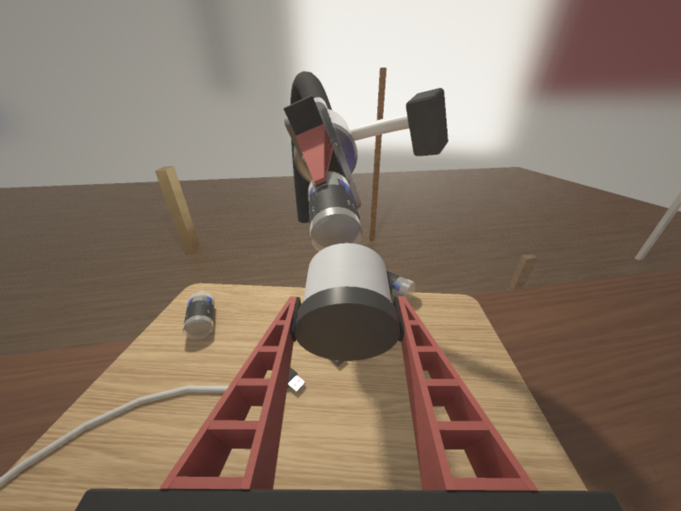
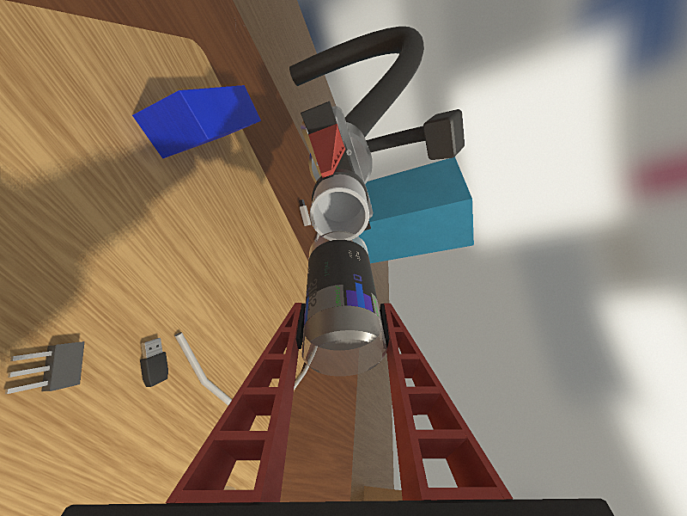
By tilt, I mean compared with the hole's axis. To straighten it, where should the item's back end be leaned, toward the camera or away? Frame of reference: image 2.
It should be leaned toward the camera.
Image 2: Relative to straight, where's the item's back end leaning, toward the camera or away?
It's leaning away from the camera.
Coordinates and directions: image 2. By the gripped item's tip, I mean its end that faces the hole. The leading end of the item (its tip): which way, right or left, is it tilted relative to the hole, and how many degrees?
Left, 3°
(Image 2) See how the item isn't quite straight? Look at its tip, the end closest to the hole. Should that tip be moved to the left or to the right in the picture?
Right
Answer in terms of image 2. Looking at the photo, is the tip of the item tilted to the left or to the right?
To the left.
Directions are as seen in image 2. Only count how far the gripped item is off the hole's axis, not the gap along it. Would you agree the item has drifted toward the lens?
No
